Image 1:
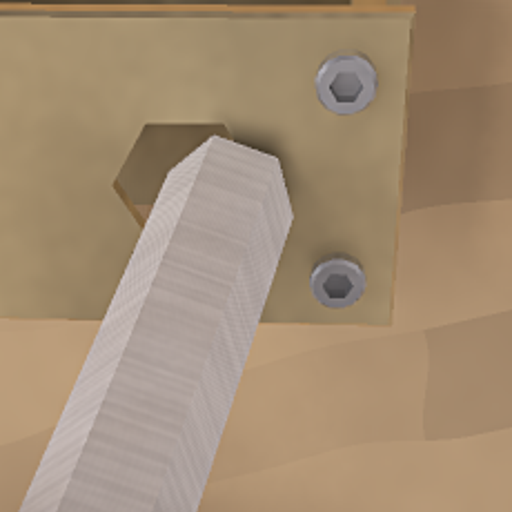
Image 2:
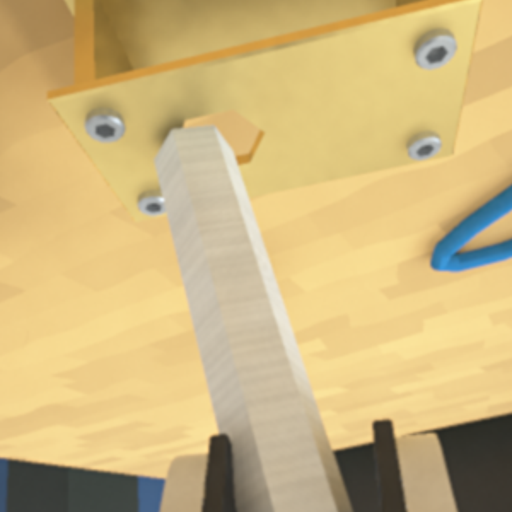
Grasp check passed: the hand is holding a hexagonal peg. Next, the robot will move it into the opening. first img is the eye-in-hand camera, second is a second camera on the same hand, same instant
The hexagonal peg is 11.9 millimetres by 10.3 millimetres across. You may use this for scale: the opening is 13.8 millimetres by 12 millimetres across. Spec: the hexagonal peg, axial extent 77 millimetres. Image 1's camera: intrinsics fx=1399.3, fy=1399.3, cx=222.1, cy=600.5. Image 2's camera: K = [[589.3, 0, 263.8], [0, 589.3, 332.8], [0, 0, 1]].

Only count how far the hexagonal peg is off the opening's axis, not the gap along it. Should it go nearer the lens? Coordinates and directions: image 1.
No
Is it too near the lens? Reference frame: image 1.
Yes
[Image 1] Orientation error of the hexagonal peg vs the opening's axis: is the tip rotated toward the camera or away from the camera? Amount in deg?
7° toward
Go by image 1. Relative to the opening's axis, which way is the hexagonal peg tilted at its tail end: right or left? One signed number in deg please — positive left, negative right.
8
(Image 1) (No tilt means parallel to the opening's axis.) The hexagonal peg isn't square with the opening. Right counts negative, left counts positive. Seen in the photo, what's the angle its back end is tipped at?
8°
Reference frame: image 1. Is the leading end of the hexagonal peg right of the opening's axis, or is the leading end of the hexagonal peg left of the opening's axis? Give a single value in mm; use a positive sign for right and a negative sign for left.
4
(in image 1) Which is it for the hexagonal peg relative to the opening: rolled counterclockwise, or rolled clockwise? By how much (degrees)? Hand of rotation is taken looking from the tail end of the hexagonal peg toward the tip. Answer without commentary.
16° clockwise
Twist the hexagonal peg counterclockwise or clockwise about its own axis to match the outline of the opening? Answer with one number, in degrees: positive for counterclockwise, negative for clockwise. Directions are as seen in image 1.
16
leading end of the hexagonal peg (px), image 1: (231, 194)
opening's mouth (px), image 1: (187, 186)
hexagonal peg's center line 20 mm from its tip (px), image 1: (178, 332)
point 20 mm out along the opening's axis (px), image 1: (166, 303)
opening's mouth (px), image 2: (219, 142)
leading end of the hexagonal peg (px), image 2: (193, 155)
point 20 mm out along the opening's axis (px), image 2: (233, 260)
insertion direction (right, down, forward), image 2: [-0.12, -0.92, 0.38]
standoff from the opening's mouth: 1 mm
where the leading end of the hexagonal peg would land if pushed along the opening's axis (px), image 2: (193, 148)
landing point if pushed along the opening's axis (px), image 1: (232, 187)
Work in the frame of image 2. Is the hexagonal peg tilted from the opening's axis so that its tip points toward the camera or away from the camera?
away
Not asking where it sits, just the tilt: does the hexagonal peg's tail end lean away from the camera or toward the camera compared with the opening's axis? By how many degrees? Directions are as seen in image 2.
8° toward
